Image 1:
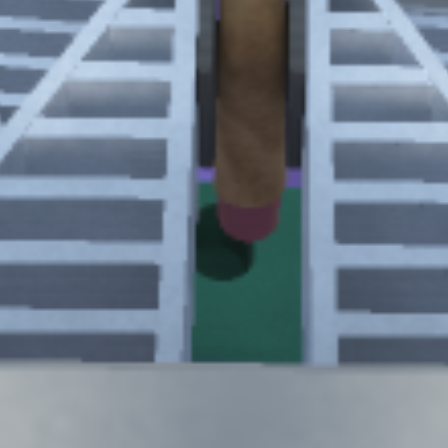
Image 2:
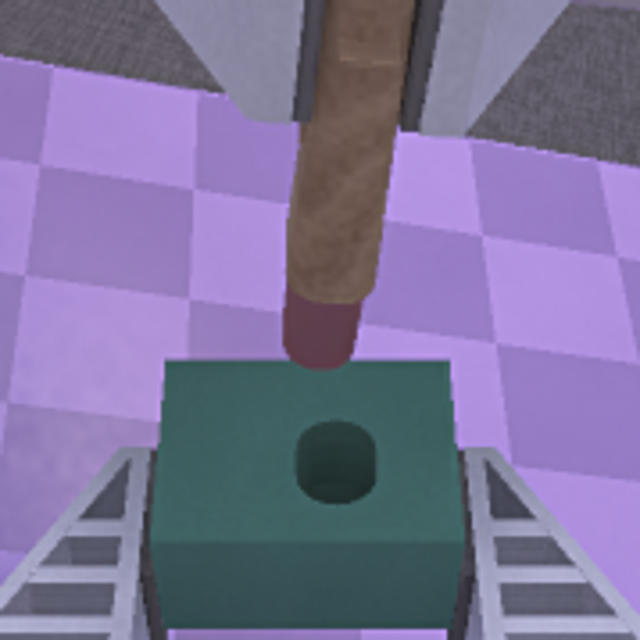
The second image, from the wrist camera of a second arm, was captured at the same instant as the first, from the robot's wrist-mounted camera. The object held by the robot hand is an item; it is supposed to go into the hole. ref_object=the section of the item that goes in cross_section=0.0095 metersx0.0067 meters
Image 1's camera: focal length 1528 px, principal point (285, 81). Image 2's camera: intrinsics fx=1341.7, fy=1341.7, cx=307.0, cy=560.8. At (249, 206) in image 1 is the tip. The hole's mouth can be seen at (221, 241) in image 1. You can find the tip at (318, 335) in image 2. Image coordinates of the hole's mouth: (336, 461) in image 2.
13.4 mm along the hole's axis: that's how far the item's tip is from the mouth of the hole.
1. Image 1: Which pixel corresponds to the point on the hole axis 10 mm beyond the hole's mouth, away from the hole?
(230, 194)
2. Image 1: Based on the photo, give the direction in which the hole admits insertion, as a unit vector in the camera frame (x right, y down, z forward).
[-0.13, 0.61, 0.78]
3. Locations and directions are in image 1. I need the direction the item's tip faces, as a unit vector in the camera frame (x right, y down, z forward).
[-0.03, 0.61, 0.79]
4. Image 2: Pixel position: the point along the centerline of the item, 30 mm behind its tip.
(362, 37)
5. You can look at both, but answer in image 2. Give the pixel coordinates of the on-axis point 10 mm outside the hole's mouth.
(338, 390)
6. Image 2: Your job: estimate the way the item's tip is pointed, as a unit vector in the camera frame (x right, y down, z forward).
[-0.10, 0.59, 0.80]
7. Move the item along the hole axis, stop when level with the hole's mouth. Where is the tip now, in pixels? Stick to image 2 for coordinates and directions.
(317, 433)
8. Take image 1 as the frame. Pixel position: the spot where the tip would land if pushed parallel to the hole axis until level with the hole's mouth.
(236, 269)
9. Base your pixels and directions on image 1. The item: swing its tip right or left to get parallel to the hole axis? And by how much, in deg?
left, 6°
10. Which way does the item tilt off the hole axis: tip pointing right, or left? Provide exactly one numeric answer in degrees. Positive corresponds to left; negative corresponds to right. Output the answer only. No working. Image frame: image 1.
-6
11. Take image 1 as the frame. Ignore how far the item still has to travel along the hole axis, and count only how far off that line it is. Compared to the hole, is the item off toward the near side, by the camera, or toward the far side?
Toward the near side, 3.4 mm.
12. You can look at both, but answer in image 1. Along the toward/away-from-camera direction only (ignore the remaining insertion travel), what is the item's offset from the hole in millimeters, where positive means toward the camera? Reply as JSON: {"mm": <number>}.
{"mm": 3.4}
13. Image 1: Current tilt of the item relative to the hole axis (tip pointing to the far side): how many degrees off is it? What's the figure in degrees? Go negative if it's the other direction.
1
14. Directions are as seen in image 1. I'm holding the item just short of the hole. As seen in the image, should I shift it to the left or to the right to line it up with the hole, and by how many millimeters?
To the left, 2.3 mm
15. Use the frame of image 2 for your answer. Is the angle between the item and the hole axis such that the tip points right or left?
left
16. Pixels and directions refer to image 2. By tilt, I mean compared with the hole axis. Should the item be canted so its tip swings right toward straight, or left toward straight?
Right
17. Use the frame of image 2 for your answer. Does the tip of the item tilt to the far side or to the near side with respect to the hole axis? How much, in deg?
0°
